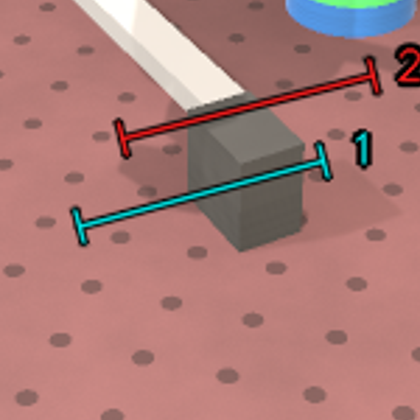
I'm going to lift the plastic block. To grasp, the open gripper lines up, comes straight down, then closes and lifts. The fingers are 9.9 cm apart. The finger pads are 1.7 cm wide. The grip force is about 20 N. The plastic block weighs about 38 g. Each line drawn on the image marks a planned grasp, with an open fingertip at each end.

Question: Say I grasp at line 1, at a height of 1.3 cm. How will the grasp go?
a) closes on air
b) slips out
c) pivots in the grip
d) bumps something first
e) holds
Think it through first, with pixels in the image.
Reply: Open fingertips: [79, 226] and [323, 161]
Way in: clear.
The fingers overlap it by 2.7 cm from their tips.
Width at the pads: 2.6 cm
Once gripped, the pads press on it head-on.
Weight: about 38 g
Center of mass: [244, 171], 0.2 cm horizontally from the middle of where it's gripped
The pads can hold that.
Answer: e
